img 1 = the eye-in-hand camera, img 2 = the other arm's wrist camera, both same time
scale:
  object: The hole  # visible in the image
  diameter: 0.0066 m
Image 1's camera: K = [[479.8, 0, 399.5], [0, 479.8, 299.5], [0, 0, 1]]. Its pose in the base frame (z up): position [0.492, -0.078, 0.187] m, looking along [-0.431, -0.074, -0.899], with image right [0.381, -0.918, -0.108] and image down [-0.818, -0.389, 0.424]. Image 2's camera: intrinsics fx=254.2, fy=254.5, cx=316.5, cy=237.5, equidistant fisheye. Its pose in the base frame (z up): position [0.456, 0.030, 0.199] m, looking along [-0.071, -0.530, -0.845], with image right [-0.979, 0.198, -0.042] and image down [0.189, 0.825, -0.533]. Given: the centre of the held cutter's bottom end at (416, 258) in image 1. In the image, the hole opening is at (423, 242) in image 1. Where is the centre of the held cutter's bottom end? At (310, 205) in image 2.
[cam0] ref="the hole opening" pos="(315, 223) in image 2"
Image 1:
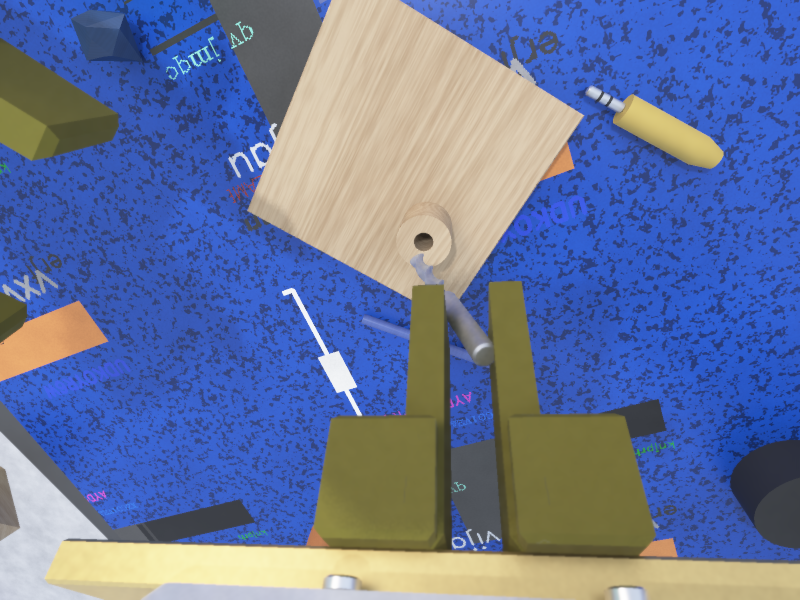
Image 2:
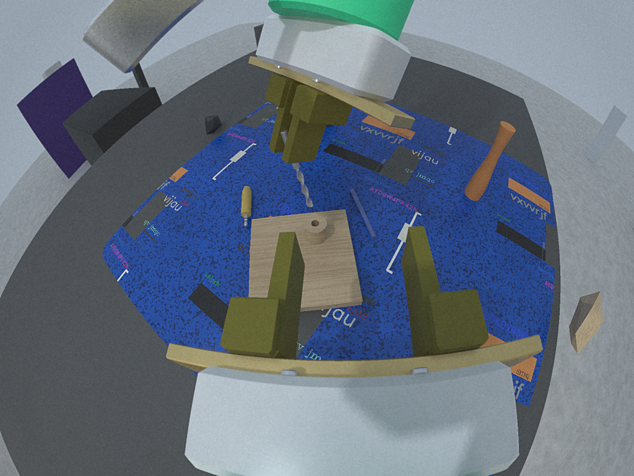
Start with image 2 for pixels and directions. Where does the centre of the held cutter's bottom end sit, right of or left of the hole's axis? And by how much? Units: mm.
Left, 3 mm
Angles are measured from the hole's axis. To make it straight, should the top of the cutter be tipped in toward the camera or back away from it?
It should be tipped 12 degrees in toward the camera.
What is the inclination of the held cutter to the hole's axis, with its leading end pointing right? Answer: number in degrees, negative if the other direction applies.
11
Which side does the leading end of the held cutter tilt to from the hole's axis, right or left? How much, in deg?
Right, 11°
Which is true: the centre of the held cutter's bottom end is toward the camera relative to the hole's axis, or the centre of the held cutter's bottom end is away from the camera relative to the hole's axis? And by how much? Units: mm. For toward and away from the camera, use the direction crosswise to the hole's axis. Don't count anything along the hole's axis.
Toward, 2 mm
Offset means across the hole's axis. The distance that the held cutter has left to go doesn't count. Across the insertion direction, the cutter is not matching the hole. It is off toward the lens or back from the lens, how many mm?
Toward the lens, 2 mm.
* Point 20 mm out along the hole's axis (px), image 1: (419, 262)
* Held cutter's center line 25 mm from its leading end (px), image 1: (437, 287)
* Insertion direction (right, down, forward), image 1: [0.11, -0.42, 0.90]
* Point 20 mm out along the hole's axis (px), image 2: (313, 207)
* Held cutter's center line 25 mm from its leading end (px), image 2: (300, 178)
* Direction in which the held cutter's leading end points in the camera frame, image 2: [0.24, 0.67, 0.70]
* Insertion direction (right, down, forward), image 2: [0.04, 0.53, 0.85]
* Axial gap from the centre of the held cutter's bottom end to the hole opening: 25 mm
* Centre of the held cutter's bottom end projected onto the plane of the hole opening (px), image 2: (312, 225)
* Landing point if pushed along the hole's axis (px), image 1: (422, 233)
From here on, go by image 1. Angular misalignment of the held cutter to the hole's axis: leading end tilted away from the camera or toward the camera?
Away
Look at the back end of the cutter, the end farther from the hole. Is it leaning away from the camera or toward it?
Toward it
